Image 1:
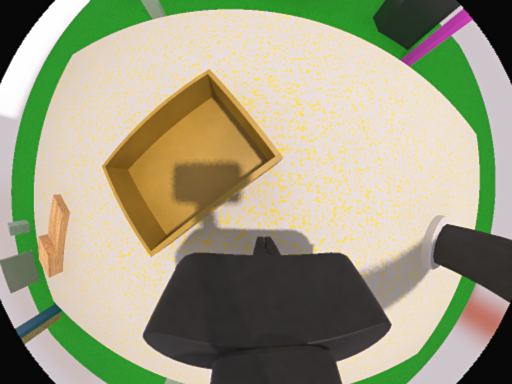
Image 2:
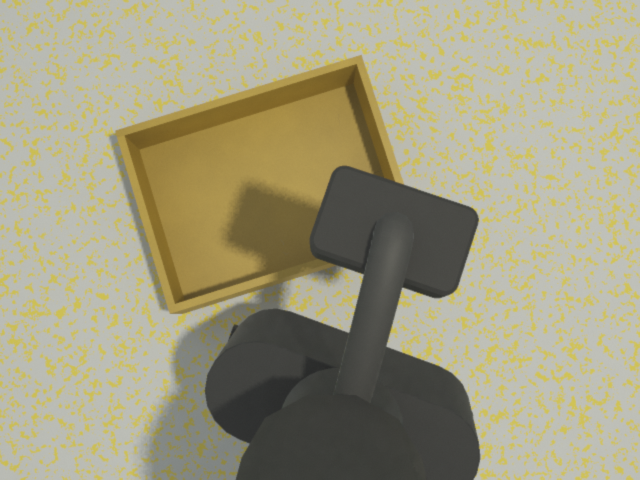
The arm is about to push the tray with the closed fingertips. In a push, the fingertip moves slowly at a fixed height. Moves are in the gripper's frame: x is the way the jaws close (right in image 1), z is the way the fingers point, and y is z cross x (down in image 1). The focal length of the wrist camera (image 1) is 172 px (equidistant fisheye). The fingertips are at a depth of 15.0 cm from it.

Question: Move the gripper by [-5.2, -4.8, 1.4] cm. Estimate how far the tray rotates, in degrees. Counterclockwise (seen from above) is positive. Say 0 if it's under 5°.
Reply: 0

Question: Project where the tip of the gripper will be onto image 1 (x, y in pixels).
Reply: [206, 181]

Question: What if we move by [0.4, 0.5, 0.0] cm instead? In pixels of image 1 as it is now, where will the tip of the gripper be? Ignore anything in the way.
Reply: [267, 244]
